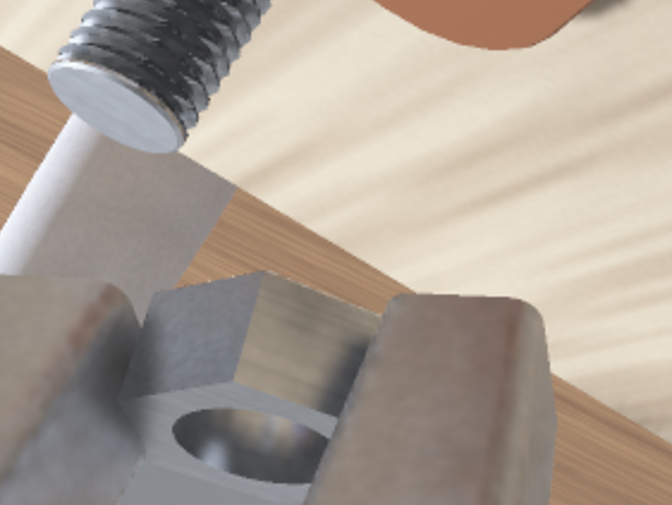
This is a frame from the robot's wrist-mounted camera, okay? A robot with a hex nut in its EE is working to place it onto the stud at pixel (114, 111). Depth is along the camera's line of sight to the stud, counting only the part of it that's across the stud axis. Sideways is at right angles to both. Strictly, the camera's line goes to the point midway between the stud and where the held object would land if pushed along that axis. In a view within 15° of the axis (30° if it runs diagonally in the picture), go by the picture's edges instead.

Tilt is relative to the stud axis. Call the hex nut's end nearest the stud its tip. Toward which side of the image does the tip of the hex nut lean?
Left
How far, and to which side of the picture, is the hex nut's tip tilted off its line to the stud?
10° to the left
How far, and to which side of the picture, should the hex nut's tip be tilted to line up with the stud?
10° to the right
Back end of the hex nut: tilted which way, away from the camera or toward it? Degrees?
Toward the camera, 11°
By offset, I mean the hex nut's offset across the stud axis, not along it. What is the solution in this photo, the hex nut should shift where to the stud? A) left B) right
A
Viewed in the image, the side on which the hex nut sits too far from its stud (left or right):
Right
